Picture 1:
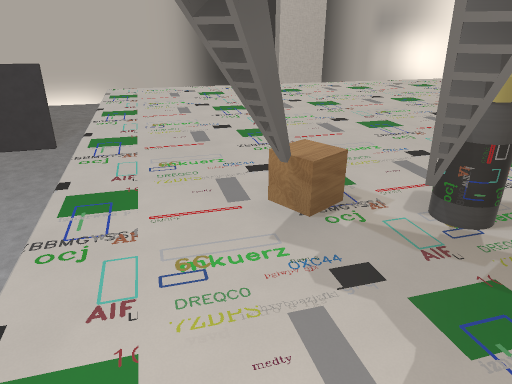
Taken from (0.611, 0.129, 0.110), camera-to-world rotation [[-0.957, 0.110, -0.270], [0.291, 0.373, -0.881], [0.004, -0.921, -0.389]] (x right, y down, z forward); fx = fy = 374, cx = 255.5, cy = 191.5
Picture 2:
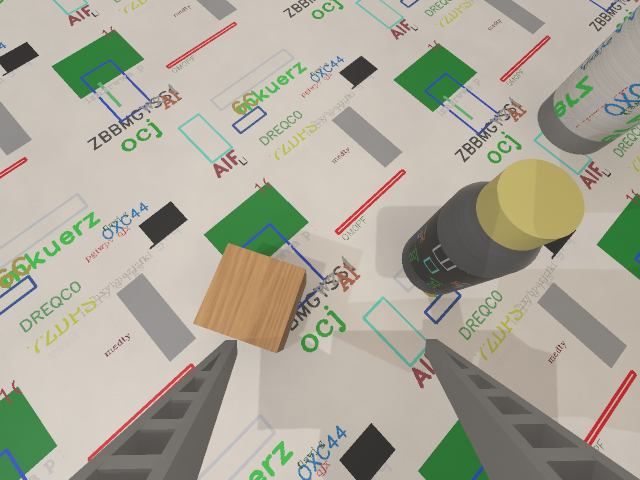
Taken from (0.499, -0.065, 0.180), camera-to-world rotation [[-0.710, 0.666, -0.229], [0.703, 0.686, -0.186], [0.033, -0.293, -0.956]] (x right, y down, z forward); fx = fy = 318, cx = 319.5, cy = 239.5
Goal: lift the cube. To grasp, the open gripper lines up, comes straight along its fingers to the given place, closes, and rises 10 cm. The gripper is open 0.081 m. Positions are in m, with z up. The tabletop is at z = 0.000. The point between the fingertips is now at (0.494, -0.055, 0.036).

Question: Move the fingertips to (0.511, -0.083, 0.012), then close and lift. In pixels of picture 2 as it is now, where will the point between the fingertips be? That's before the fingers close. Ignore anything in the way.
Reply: (266, 329)

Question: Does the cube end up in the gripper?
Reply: Yes.
